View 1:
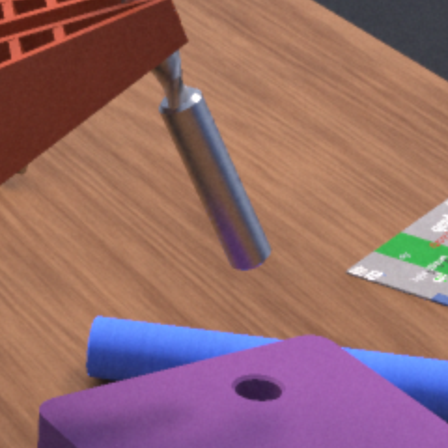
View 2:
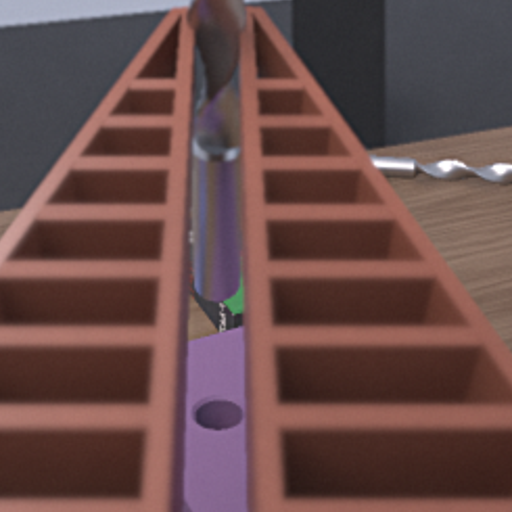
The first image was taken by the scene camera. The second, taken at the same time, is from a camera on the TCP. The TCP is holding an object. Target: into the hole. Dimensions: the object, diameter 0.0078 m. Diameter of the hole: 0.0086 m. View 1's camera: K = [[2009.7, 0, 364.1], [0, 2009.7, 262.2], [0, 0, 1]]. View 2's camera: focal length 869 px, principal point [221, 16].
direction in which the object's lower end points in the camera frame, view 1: [0.33, 0.79, 0.51]
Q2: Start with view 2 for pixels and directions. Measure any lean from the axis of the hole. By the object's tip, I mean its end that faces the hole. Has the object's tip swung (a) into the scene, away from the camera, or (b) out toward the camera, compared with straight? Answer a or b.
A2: a
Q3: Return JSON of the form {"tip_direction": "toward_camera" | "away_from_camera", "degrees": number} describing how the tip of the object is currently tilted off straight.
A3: {"tip_direction": "away_from_camera", "degrees": 26}
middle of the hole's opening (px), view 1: [258, 387]
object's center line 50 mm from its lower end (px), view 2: [216, 54]
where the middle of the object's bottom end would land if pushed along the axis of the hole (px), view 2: [222, 424]
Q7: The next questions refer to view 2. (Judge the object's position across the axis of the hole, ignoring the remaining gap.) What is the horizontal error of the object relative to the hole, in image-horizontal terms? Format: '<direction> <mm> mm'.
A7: right 1 mm
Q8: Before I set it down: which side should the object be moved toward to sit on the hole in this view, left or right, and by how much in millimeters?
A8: Left, 1 millimeter
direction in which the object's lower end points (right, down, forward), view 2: [0.00, 0.80, 0.61]
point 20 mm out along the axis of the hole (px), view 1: [267, 289]
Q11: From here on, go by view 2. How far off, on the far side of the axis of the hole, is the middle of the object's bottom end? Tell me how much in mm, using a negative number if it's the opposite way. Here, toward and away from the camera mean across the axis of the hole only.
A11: -3
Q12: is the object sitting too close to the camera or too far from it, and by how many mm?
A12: too close to the camera, 3 mm
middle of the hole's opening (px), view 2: [219, 411]
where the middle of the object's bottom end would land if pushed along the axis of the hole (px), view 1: [240, 389]
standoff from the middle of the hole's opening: 26 mm
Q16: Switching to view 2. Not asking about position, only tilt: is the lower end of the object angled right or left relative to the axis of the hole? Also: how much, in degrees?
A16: left, 1°
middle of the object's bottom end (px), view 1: [252, 259]
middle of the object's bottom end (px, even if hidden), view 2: [217, 284]
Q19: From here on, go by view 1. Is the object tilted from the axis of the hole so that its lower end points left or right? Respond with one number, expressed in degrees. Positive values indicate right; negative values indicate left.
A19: 25
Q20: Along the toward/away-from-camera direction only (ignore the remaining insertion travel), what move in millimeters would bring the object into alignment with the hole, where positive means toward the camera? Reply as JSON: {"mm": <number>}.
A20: {"mm": -1}
